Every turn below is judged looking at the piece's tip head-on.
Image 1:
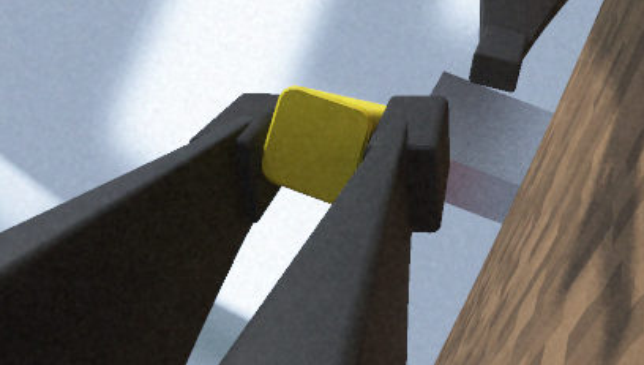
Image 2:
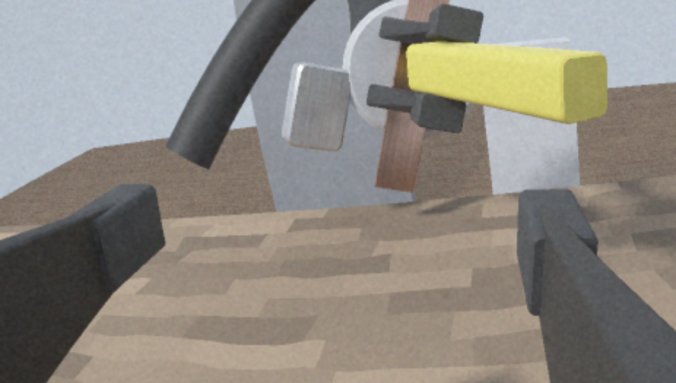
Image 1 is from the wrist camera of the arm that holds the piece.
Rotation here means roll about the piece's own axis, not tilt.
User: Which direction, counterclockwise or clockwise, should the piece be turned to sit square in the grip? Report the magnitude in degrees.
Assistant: 16.7 degrees clockwise
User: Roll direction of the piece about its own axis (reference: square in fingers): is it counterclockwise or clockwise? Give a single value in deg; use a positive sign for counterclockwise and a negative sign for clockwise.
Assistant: +16.7
